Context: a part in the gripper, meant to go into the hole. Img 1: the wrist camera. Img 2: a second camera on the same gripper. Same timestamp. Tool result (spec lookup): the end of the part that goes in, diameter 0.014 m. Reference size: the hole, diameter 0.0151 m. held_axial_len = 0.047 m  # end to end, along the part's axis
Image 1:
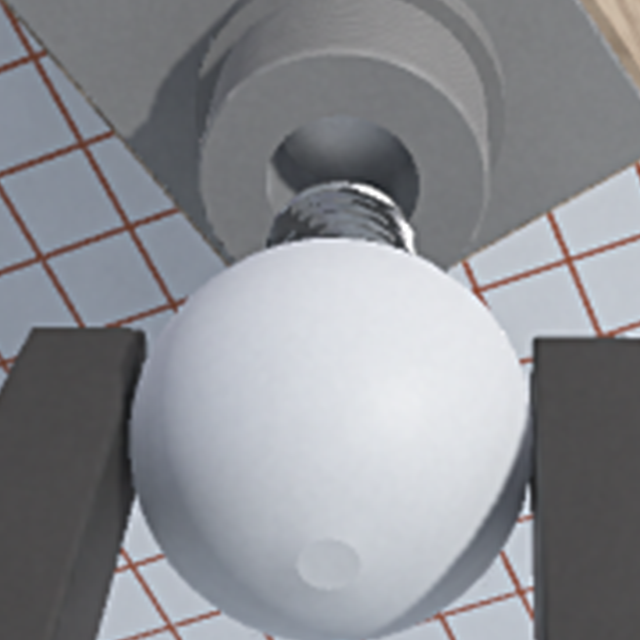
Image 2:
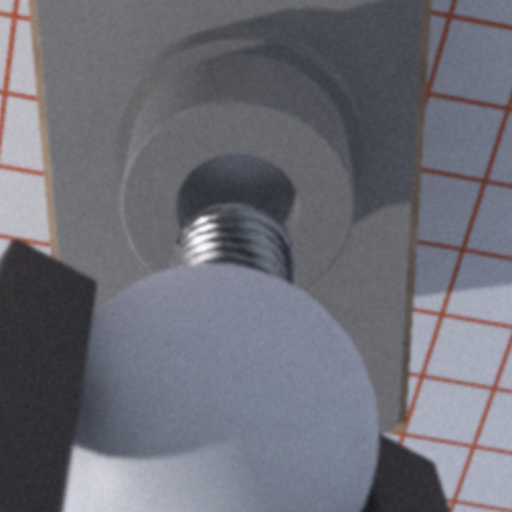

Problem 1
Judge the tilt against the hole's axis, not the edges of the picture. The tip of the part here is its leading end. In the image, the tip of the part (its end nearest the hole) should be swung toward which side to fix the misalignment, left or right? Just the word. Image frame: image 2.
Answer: left

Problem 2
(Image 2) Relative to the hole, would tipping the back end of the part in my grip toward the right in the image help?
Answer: Yes
